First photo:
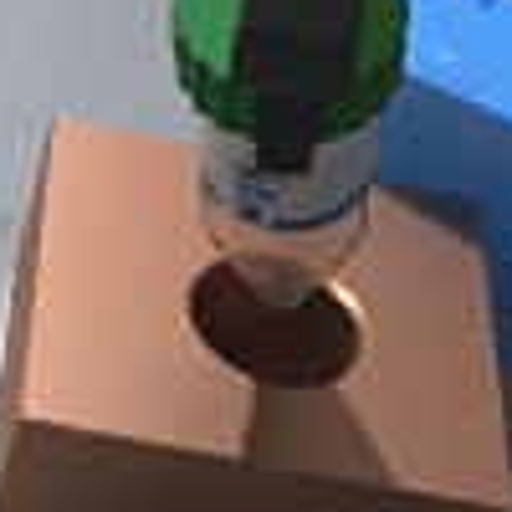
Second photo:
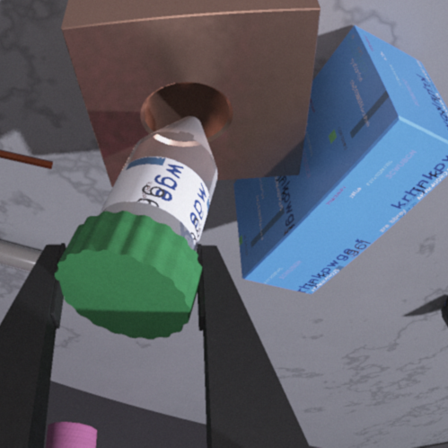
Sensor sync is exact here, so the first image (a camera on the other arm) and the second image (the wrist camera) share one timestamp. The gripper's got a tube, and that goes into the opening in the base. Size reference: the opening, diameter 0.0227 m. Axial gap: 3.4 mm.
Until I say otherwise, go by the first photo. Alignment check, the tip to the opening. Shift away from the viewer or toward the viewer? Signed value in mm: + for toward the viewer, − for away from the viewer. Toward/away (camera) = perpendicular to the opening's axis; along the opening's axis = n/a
1.0
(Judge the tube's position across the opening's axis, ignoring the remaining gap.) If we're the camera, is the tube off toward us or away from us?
away from us
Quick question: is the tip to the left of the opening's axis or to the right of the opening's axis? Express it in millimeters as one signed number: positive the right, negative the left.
-0.6
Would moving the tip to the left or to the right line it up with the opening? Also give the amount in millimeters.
Right, 0.6 mm
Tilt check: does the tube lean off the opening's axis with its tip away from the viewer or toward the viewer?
Away
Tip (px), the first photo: (282, 293)
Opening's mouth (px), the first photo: (278, 319)
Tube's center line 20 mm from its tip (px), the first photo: (285, 201)
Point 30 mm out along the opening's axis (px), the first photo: (341, 143)
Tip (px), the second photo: (191, 124)
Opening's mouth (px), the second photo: (186, 116)
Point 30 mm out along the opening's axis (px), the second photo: (189, 211)
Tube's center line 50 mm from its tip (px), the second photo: (132, 270)
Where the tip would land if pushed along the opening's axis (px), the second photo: (191, 115)
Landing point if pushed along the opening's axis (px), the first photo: (276, 312)
